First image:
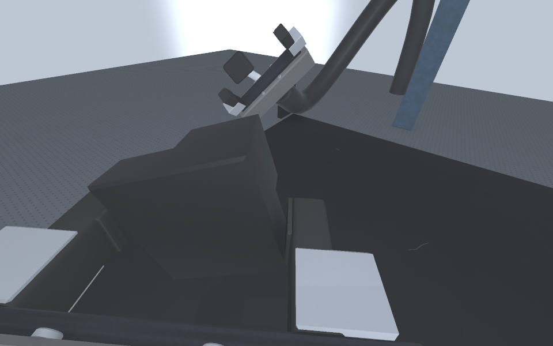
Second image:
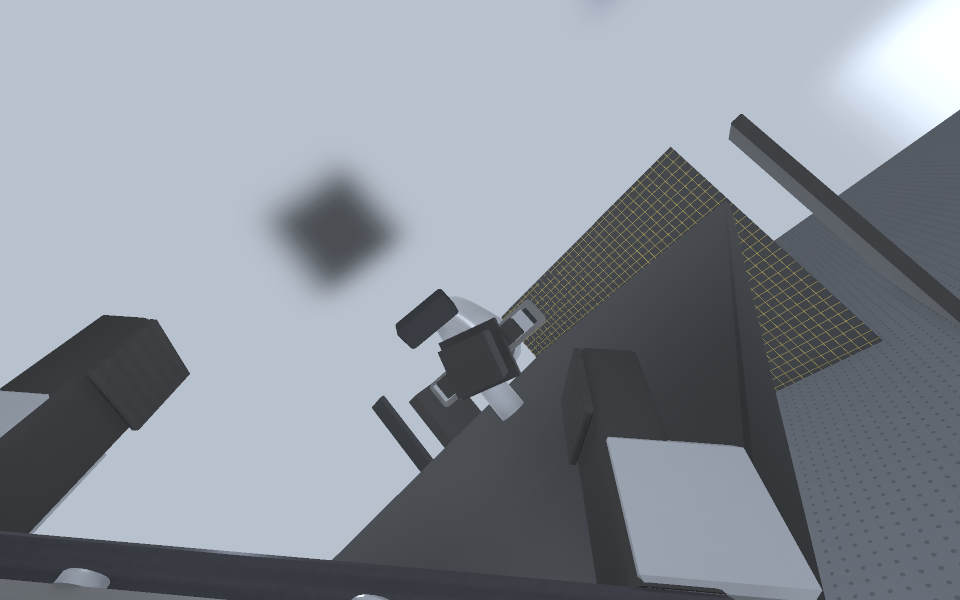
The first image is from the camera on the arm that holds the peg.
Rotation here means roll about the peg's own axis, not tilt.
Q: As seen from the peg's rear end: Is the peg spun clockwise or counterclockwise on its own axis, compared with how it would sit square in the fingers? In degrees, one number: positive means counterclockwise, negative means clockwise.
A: 17
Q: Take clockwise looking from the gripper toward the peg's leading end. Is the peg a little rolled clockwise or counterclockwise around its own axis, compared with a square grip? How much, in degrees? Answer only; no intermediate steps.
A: 17° counterclockwise
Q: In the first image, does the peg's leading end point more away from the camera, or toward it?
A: Away
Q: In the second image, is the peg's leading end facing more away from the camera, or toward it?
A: Toward
